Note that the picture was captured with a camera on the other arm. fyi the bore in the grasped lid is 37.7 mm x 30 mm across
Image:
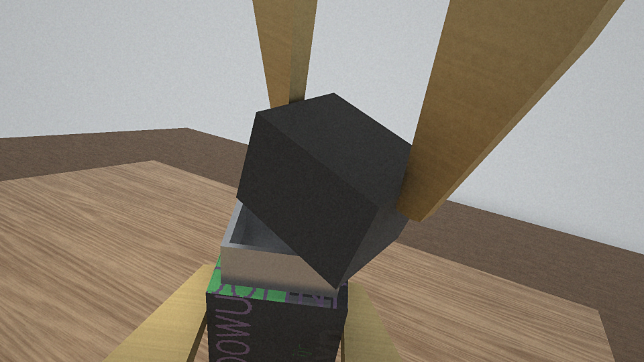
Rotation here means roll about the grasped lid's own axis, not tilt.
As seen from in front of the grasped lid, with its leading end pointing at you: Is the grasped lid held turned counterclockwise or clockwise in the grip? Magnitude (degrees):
8.1° clockwise
